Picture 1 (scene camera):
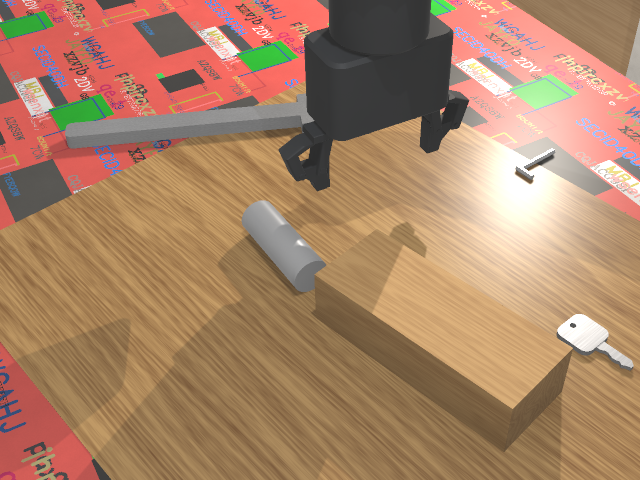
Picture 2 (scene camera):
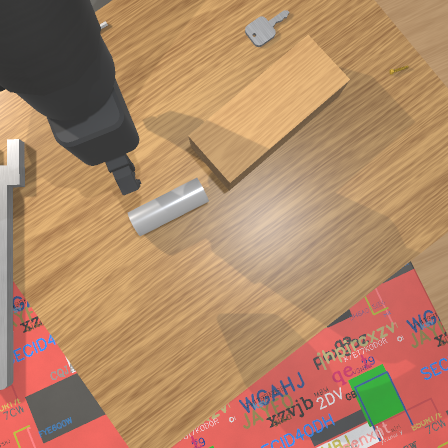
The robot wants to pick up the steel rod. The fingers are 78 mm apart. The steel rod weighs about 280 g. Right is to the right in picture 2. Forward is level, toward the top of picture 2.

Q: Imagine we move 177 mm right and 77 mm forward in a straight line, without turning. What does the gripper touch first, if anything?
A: The block
